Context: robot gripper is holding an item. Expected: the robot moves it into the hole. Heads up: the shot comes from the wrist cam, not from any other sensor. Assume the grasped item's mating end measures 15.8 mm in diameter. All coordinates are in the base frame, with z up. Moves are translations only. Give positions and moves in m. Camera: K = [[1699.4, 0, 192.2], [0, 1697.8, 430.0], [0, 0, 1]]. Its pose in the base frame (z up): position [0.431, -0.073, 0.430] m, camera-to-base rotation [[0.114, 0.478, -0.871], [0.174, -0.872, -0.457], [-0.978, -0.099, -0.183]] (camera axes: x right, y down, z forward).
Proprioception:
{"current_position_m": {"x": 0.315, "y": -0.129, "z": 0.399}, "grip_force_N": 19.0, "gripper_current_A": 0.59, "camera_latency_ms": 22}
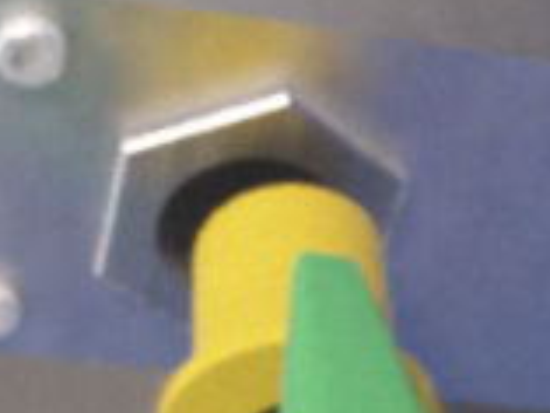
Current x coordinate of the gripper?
0.315

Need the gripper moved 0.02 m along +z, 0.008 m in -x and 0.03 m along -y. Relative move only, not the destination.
{"x": -0.008, "y": -0.030, "z": 0.020}

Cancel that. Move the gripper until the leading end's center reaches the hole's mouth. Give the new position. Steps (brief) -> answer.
Now at {"x": 0.315, "y": -0.129, "z": 0.399}
Move by {"x": -0.005, "y": 0.000, "z": 0.003}
x: 0.315 - 0.005 = 0.310
y: -0.129 + 0.000 = -0.129
z: 0.399 + 0.003 = 0.402
Final answer: {"x": 0.310, "y": -0.129, "z": 0.402}
